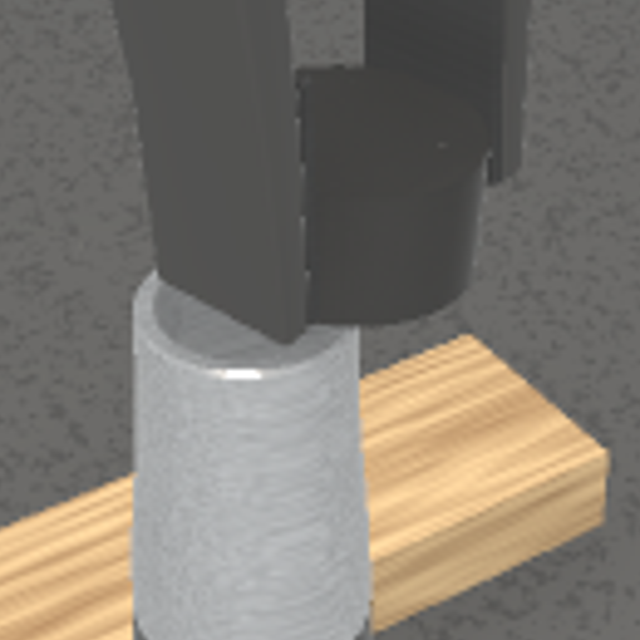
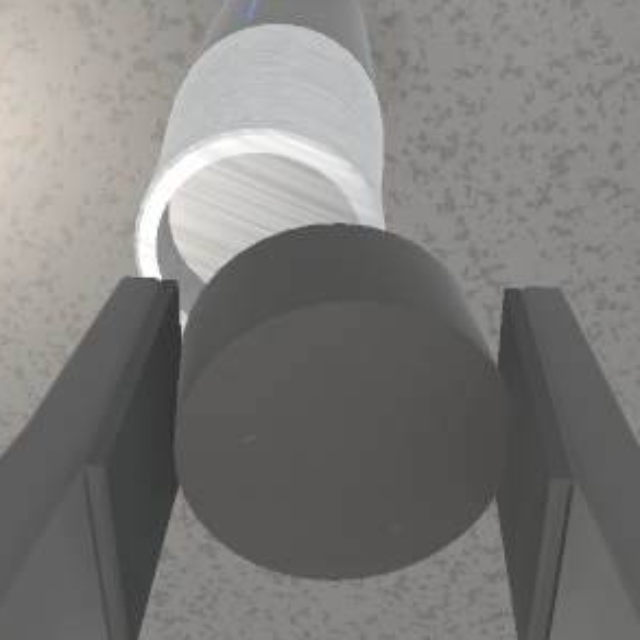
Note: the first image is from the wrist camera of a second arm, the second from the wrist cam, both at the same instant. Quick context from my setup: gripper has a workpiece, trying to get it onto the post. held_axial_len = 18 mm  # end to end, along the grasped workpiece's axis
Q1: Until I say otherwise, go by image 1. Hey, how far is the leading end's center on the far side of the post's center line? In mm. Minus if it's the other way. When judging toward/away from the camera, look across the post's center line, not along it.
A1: -0.2
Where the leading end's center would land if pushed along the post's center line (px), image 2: (329, 327)
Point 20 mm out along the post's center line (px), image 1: (244, 167)
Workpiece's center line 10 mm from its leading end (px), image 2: (339, 409)
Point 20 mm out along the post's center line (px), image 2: (248, 338)
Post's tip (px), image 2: (259, 252)
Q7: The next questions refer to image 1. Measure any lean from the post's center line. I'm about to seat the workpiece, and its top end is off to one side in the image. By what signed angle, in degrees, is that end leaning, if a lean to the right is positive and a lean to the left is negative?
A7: 4°
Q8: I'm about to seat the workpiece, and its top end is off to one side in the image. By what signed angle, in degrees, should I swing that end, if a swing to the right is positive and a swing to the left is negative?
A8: -4°
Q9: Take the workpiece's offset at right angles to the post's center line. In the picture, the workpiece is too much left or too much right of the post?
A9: Too much right
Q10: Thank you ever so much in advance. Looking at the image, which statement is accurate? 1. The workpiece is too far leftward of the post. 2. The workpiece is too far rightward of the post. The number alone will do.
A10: 2
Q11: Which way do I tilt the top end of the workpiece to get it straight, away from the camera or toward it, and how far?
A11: Toward the camera, 3 degrees
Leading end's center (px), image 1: (344, 254)
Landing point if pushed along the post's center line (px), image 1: (344, 304)
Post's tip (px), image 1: (246, 303)
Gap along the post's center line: 7.5 mm
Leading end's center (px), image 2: (330, 359)
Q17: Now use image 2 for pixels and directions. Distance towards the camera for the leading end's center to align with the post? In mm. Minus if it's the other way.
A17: 8.8
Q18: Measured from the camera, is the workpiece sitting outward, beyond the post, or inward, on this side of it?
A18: Outward
